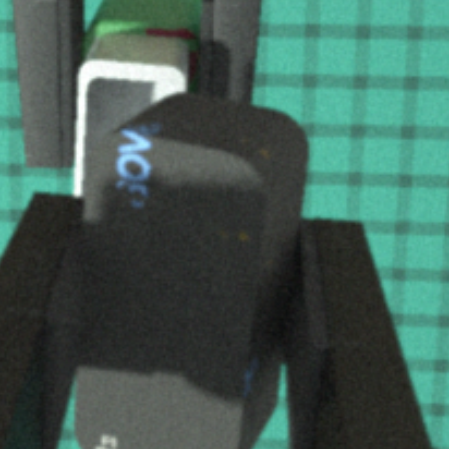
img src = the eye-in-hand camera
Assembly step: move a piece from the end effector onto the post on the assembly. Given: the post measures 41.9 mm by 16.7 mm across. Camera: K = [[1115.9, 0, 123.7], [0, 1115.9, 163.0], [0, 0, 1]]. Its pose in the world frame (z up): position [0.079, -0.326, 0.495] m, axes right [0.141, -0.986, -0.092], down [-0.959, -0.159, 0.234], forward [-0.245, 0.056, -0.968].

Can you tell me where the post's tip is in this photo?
(125, 186)
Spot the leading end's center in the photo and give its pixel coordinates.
(214, 264)
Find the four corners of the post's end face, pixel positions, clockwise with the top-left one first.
(80, 59), (185, 68), (166, 303), (69, 293)
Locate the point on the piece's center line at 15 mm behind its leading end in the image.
(174, 309)
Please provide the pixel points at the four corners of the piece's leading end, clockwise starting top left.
(151, 84), (315, 115), (274, 433), (129, 390)
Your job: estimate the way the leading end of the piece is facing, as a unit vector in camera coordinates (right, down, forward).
[0.41, -0.31, 0.86]
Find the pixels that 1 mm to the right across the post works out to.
6.1
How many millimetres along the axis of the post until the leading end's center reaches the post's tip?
30 mm
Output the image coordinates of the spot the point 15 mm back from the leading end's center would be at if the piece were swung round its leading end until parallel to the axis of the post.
(212, 316)
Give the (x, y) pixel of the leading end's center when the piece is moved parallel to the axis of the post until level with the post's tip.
(218, 183)
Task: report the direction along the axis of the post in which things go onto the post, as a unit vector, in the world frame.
[0.13, 0.01, -0.99]
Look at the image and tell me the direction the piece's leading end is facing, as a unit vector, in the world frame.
[0.14, -0.30, -0.94]
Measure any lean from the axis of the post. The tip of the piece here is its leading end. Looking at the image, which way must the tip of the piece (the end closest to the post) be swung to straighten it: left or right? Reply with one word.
left
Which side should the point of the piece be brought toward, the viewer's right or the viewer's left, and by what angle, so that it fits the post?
The viewer's left, 19°
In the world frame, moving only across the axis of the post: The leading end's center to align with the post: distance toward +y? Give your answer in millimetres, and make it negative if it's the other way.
+15
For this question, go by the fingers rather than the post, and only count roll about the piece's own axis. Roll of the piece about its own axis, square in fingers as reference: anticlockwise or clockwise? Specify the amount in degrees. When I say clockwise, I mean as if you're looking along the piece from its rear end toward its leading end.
0°
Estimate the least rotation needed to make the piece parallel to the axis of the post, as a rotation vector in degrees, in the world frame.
[18, 1, 2]
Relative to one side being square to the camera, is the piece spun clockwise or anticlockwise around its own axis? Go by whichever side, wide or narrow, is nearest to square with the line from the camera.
anticlockwise
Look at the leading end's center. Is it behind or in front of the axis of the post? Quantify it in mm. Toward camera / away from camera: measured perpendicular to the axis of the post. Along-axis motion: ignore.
in front, 3 mm
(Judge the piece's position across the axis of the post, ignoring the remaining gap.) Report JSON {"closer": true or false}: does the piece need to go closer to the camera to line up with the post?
{"closer": false}
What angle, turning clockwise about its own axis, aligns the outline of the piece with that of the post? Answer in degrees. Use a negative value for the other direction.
0
